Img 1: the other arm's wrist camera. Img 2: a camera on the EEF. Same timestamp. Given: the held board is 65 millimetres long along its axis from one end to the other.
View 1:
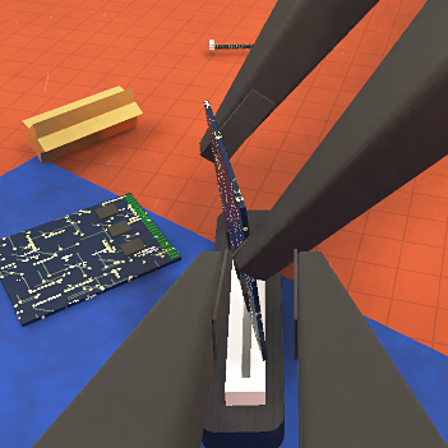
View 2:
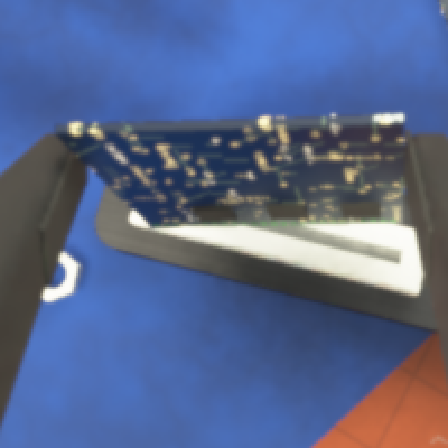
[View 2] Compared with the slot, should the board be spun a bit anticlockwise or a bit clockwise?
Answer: clockwise
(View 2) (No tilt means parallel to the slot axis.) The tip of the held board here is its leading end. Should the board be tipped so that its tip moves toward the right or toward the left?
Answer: Its tip should move toward the left.
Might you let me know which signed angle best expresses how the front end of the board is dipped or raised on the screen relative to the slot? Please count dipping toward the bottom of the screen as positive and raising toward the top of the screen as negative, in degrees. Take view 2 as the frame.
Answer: +5°
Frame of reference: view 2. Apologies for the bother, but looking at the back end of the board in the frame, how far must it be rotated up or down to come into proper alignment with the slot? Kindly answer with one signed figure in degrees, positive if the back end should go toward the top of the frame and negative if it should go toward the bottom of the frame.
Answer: -5°
